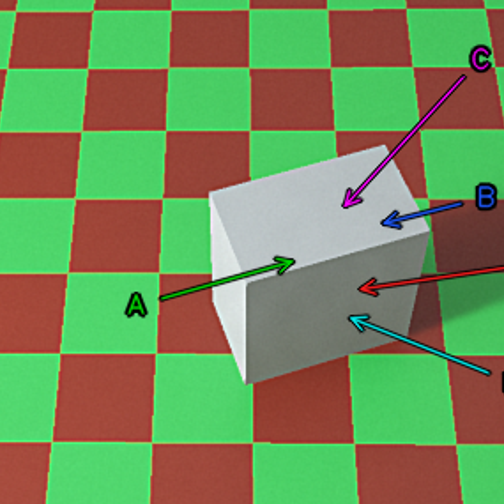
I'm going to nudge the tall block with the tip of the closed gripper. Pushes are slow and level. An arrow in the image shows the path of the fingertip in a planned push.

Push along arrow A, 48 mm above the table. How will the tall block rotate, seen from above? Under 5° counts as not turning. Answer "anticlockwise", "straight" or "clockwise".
anticlockwise
